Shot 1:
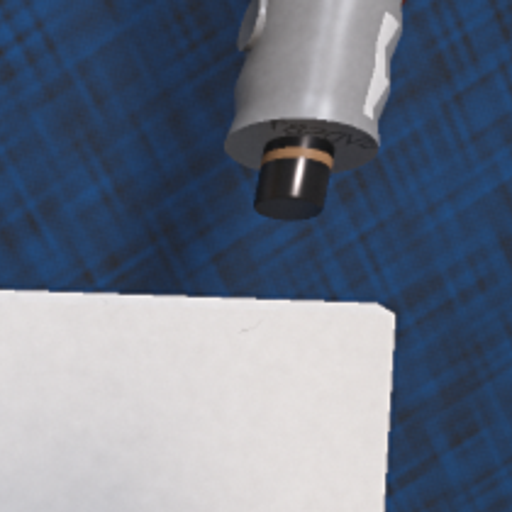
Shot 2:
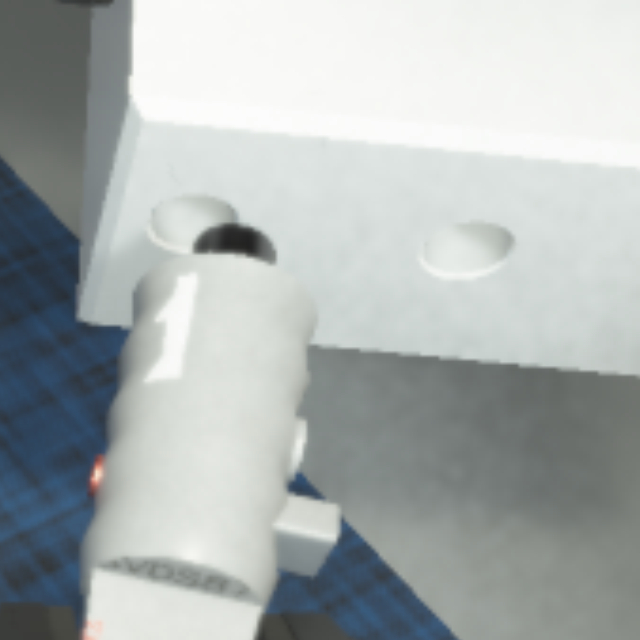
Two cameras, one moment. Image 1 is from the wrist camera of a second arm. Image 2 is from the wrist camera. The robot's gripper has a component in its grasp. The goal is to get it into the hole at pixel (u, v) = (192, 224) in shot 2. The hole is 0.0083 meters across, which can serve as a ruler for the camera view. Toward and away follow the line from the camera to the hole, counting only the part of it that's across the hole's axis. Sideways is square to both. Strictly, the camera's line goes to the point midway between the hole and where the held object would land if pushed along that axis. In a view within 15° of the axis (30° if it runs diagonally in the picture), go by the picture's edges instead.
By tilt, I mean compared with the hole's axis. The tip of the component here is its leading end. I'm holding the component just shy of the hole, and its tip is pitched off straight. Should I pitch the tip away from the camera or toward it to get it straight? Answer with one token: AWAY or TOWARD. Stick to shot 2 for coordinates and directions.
TOWARD
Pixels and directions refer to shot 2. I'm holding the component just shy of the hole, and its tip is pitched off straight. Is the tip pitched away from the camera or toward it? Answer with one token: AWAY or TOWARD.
AWAY
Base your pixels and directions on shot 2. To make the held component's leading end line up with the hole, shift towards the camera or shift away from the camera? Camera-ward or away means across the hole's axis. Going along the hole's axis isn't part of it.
away
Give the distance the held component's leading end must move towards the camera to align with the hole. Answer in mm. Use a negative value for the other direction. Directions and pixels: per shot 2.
-10.2
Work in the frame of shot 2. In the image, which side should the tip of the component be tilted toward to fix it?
Left
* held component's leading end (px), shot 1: (287, 209)
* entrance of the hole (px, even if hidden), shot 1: (257, 324)
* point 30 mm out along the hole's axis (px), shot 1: (269, 73)
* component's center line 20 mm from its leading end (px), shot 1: (322, 28)
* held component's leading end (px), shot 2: (234, 249)
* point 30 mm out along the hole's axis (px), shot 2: (188, 496)
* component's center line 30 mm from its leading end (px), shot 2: (181, 543)
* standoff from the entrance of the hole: 10.7 mm
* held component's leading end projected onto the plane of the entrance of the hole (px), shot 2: (235, 153)
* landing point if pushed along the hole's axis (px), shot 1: (282, 306)
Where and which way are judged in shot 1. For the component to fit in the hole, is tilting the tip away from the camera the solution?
Yes
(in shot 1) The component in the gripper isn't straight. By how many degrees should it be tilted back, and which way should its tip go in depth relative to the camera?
3.2°, tip away from the camera
